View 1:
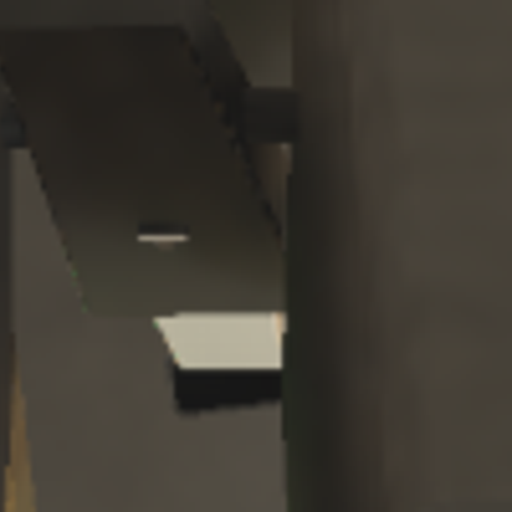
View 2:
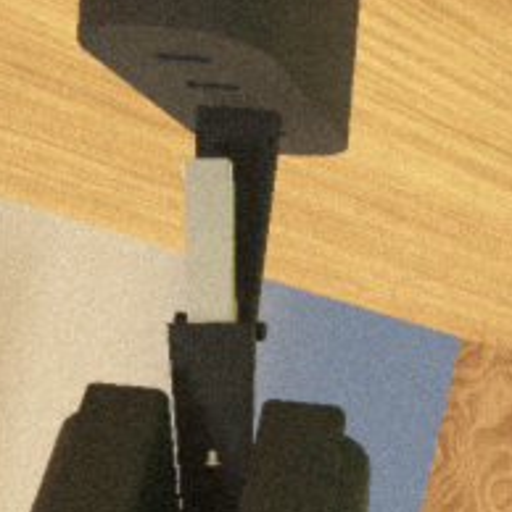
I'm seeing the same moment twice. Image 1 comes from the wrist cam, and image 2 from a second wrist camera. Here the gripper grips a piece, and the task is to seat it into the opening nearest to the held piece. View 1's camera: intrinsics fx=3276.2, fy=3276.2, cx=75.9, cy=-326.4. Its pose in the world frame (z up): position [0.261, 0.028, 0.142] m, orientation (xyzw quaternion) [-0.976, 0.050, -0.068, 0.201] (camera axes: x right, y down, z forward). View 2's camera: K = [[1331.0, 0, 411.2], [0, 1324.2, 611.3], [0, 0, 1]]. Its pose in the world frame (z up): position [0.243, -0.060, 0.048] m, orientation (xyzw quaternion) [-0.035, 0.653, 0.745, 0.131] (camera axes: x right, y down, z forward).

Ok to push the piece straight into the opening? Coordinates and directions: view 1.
No. Swing the piece's rear end 6° right, pivoting on its tip. Roll it 8° counterclockwise, as seen from its rear end. Then push it straight in.
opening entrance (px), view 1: (229, 375)
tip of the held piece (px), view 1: (235, 342)
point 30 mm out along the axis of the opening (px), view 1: (255, 169)
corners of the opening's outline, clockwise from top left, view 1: (169, 353), (281, 339), (290, 397), (177, 412)
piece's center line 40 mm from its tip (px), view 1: (100, 26)
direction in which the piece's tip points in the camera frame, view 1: [0.12, 0.37, 0.92]
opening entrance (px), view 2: (214, 87)
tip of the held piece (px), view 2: (208, 161)
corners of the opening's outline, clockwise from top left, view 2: (186, 82), (234, 85), (241, 92), (194, 89)
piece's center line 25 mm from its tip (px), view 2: (215, 464)
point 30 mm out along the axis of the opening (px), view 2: (187, 452)
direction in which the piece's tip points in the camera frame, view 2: [-0.01, -0.99, -0.11]
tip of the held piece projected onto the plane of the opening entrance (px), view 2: (213, 87)
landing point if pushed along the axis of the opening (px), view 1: (230, 375)
